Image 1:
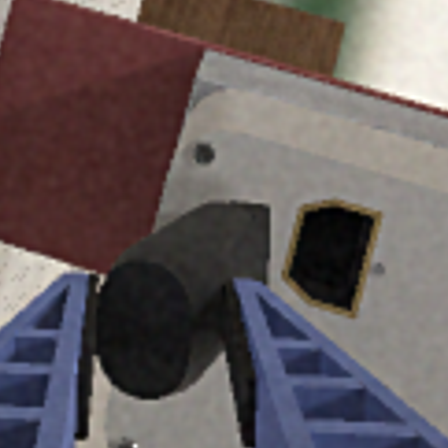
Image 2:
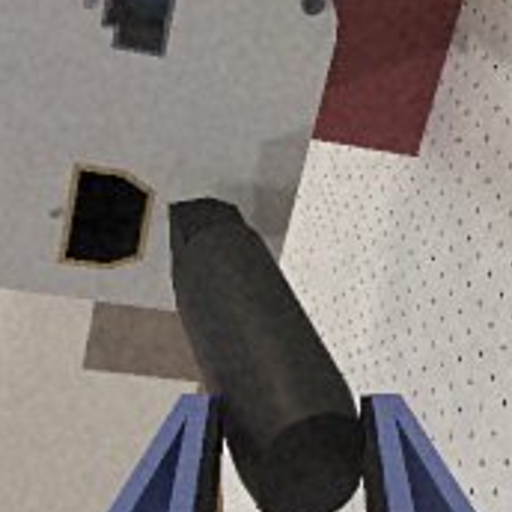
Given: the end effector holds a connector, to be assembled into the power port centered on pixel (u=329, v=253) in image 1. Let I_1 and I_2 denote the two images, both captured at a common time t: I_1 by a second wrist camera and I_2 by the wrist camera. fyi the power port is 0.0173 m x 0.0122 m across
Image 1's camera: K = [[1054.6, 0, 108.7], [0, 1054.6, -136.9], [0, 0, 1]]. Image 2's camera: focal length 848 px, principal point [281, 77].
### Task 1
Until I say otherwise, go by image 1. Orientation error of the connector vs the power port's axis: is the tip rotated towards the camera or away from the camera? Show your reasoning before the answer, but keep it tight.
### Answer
Tip at [237, 249]
50 mm back along its center line: [144, 327]
If it were straight, that would be at [230, 368]
The difference has a component of 37.8 px towards the camera
At about 7.9 px/mm, that's 37.8 / 7.9 = 4.8 mm
Its tail end leans asin(4.8 / 50) = 6° that way, so its tip points away from the camera
So: away
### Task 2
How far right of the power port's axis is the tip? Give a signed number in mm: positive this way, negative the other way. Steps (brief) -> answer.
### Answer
Tip at [237, 249], power port at [329, 253]
Gap along the axis ≈ 6.4 mm
Pushed straight in, it lands at [238, 239]
Its miss has a component of 90.0 px left
Scale that way ≈ 5.6 px/mm
Offset = 90.0 / 5.6 = 16.1 mm
So: -16.1
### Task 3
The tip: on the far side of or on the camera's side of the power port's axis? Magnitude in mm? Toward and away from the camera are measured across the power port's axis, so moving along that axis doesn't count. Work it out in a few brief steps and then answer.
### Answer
Image 1: tip at [237, 249], power port at [329, 253]
Image 2: tip at [203, 239], power port at [107, 219]
Let g be the gap along the axis, d the offset away from image 1's camera, and s the offset to the right in image 1
s ≈ -16.1 mm
In image 1 it looks -3.2 mm out along the axis: 0.29 g + 0.95 d + 0.13 s = -3.2
In image 2 it looks 0.9 mm out along the axis: 0.48 g - 0.83 d + 0.29 s = 0.9
Solving: g = 6.3 mm, d = -3.1 mm
So: 3.1 mm to the camera's side
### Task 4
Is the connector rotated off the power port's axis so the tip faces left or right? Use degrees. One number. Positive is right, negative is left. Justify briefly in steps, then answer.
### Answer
Tip at [237, 249]
50 mm back along its center line: [144, 327]
If it were straight, that would be at [230, 368]
The difference has a component of 84.2 px left
At about 7.66 px/mm, that's 84.2 / 7.66 = 11.0 mm
Its tail end leans asin(11.0 / 50) = 13° that way, so its tip points right
So: 13
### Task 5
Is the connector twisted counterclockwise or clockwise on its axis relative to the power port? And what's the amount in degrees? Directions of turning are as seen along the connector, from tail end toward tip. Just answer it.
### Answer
13° counterclockwise
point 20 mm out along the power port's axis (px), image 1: [338, 292]
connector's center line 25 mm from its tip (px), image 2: [247, 332]
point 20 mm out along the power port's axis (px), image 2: [96, 283]
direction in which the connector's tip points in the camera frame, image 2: [-0.33, -0.37, 0.87]
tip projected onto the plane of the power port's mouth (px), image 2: [202, 221]
